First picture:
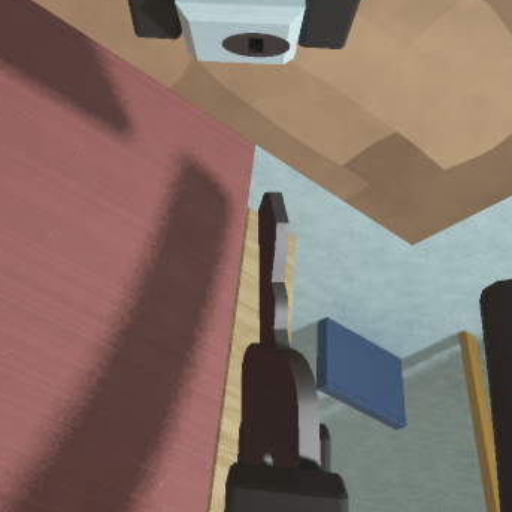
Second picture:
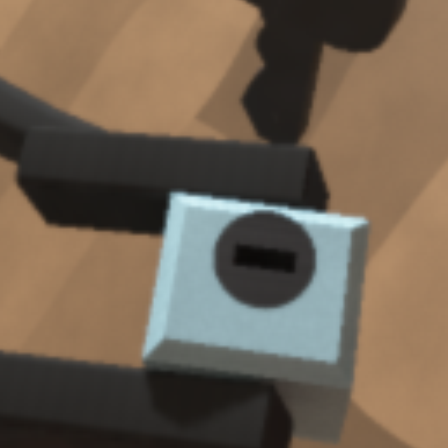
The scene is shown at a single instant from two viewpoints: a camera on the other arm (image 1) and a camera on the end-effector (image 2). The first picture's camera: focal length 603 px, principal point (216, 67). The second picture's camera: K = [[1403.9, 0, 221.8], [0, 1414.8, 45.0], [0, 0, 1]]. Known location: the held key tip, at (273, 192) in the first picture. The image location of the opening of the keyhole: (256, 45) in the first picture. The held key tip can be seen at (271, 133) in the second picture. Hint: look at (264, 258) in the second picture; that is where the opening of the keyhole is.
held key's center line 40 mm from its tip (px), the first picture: (277, 438)
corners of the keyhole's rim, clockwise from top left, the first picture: (248, 37), (264, 38), (262, 52), (248, 52)
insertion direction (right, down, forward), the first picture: [0.06, -0.95, 0.31]
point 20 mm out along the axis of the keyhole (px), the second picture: (267, 198)
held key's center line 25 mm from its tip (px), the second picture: (288, 14)
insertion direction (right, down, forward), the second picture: [0.01, 0.49, 0.87]
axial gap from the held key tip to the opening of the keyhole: 29 mm
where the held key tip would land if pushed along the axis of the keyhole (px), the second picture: (266, 227)
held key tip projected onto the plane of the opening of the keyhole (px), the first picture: (278, 45)
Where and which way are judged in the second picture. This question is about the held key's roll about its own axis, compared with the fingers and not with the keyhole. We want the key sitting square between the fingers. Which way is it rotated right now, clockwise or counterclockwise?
Right now it's rotated clockwise, by 26°.
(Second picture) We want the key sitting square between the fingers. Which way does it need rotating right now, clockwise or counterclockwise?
It needs rotating counterclockwise, by 26°.
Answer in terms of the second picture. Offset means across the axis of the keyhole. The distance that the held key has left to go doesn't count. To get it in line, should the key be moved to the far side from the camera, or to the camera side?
To the camera side, 4 mm.
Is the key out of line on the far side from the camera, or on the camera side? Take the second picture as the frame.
On the far side from the camera, 4 mm.
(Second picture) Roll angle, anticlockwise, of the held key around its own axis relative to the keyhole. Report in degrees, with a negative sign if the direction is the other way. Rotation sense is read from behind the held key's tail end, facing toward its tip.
-24
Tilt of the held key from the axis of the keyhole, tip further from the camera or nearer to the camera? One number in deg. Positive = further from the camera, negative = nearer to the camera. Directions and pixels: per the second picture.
-3
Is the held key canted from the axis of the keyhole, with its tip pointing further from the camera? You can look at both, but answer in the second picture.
no
